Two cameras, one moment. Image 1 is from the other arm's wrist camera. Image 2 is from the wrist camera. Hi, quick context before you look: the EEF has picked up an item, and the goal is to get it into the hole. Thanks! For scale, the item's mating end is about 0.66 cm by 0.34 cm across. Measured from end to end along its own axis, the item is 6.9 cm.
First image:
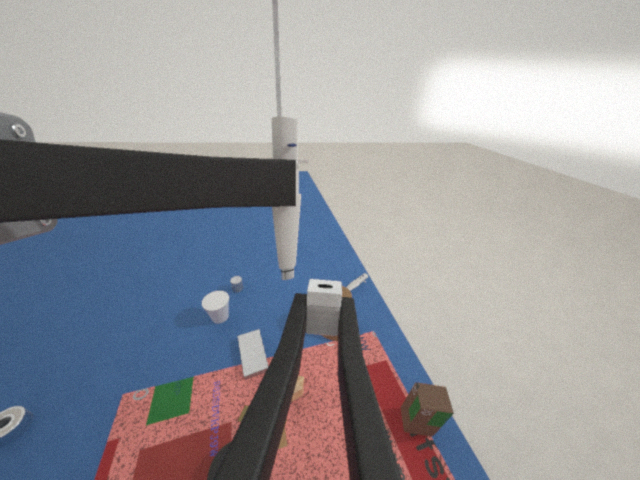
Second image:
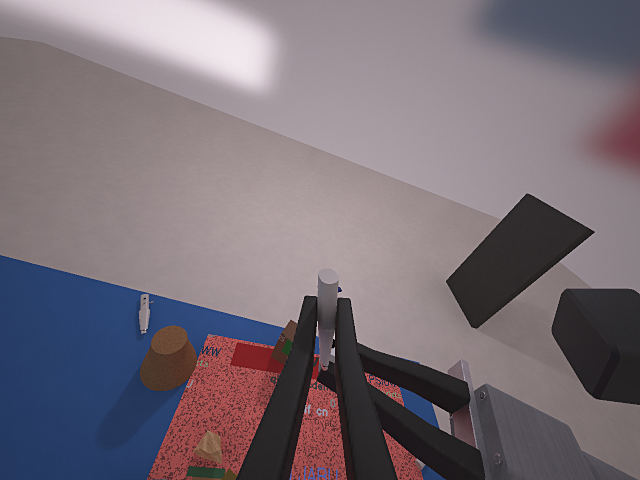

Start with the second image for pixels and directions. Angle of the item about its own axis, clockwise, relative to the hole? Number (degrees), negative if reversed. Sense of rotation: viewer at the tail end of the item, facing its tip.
-40
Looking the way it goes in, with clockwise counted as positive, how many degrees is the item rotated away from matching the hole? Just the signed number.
-40
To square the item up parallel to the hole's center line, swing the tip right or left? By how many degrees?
left, 1°
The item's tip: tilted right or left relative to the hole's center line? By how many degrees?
right, 1°
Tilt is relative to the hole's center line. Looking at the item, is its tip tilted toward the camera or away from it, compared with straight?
away
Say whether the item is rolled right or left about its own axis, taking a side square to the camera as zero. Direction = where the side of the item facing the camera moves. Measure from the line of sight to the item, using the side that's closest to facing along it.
right
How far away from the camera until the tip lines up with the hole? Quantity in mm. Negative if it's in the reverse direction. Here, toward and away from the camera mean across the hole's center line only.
17.7
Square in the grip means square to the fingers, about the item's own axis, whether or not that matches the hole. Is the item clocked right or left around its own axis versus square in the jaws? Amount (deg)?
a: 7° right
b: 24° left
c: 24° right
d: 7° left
c
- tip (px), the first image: [287, 277]
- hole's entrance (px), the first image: [325, 286]
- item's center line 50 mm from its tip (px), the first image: [285, 168]
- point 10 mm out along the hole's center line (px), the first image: [326, 266]
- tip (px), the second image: [324, 365]
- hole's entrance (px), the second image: [332, 343]
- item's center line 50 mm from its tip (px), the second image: [326, 305]
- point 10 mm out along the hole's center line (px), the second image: [333, 333]
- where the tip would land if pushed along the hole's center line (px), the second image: [323, 368]
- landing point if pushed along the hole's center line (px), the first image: [287, 283]
